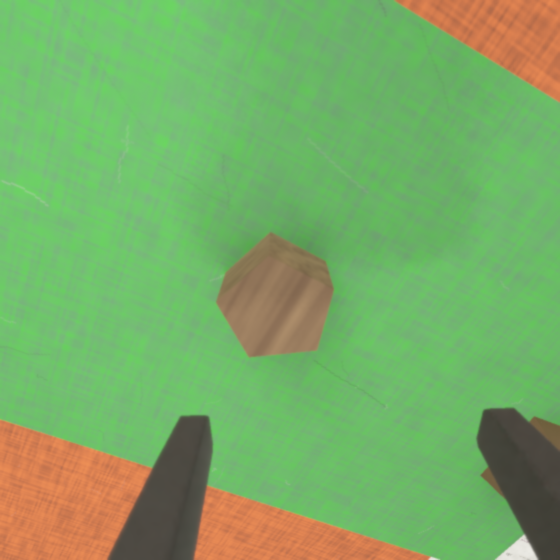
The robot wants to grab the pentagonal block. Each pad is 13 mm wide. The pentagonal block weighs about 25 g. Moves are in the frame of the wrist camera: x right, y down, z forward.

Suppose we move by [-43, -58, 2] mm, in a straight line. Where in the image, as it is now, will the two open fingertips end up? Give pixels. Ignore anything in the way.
[44, 203] and [306, 195]

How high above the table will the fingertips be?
66 mm

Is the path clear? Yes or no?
Yes

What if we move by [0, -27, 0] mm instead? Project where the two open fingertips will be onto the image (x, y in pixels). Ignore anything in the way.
[211, 323] and [479, 316]

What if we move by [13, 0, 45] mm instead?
[267, 383] and [450, 378]

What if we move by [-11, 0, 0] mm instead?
[165, 431] and [433, 425]

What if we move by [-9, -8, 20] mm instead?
[193, 380] and [415, 375]

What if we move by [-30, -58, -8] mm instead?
[74, 196] and [364, 186]

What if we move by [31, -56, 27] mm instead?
[322, 222] and [531, 216]

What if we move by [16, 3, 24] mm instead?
[274, 410] and [489, 404]

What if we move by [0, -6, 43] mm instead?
[232, 369] and [417, 364]
